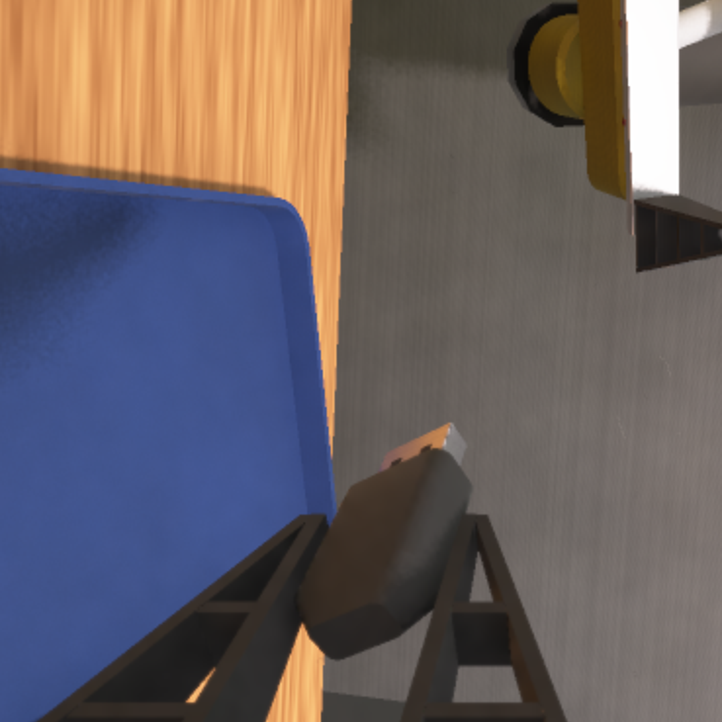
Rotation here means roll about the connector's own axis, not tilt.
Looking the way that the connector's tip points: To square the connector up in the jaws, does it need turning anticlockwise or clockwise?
Clockwise
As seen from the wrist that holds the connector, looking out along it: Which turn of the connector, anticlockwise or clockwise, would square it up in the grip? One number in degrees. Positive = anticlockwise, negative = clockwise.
-27
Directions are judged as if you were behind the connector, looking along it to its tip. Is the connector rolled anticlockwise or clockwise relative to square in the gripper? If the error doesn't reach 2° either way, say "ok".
Anticlockwise
